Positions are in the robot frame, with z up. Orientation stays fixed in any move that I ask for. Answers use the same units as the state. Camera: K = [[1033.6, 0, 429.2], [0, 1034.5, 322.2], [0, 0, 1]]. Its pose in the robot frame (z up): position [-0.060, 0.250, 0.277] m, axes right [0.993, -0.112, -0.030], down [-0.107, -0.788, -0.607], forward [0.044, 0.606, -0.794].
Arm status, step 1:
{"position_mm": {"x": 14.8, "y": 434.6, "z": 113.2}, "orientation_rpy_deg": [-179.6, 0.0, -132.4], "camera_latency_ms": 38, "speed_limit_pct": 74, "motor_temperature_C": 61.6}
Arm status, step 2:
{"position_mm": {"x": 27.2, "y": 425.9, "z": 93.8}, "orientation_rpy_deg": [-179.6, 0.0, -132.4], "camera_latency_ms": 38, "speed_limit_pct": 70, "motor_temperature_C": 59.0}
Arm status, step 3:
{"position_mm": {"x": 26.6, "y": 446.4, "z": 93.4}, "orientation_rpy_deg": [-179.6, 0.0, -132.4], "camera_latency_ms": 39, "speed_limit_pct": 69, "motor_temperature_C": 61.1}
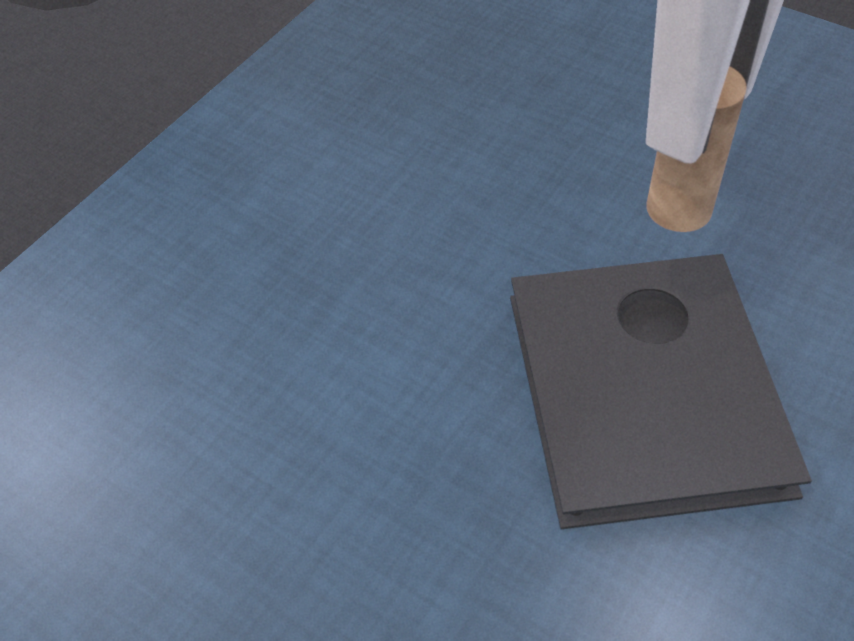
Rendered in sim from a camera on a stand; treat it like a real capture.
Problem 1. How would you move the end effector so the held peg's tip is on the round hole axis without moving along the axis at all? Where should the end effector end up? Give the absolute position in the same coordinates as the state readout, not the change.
{"x": 26.3, "y": 446.5, "z": 93.4}
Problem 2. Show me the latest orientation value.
[-179.6, 0.0, -132.4]
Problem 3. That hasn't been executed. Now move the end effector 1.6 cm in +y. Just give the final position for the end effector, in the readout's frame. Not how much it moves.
{"x": 26.6, "y": 462.4, "z": 93.4}
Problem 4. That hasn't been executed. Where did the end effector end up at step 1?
{"x": 14.8, "y": 434.6, "z": 113.2}
